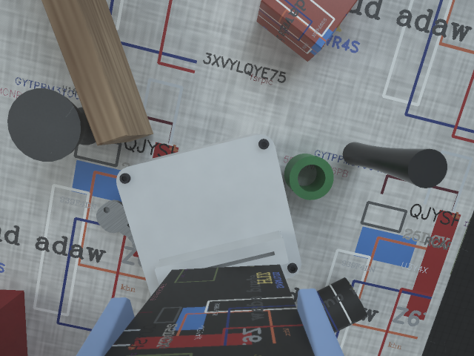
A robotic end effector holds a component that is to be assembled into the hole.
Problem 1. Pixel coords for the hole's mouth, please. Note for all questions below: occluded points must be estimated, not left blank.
(221, 265)
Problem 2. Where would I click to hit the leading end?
(225, 267)
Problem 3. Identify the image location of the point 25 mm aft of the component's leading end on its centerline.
(221, 285)
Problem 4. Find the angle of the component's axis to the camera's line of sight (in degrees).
16
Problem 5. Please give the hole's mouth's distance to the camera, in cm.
16.9 cm
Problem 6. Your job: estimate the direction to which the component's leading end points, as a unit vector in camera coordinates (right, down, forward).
[0.03, -0.01, 1.00]
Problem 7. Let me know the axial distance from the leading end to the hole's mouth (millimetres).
2.8
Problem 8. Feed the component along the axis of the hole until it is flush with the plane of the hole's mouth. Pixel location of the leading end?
(225, 265)
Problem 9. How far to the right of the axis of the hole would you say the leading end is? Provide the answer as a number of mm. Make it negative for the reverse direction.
2.1
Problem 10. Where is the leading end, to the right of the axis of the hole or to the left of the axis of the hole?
right
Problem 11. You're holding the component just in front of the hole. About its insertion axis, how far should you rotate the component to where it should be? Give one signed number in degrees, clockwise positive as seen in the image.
-10°
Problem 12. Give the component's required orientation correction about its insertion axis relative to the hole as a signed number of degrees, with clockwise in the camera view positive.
-10°
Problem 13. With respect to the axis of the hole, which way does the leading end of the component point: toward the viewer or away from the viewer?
away
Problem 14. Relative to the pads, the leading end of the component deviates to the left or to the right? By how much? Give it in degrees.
0°
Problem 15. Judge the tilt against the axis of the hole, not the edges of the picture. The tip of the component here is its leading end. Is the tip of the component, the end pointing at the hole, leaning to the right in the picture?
Yes
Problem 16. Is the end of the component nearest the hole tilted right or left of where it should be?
right
